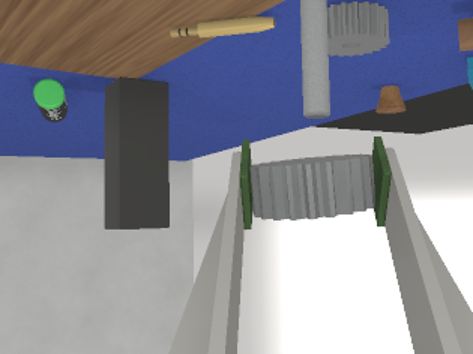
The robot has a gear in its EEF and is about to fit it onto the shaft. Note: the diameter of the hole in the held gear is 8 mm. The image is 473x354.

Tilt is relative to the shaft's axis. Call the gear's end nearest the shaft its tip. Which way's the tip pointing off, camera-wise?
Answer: Toward the camera.

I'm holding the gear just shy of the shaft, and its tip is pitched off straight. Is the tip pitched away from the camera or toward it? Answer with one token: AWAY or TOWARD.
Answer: TOWARD

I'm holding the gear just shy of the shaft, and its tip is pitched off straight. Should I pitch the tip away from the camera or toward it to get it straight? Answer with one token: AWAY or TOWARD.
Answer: AWAY

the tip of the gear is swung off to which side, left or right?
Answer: left

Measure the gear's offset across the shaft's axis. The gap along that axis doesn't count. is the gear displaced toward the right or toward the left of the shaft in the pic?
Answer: toward the left

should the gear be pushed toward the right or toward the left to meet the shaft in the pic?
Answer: toward the right
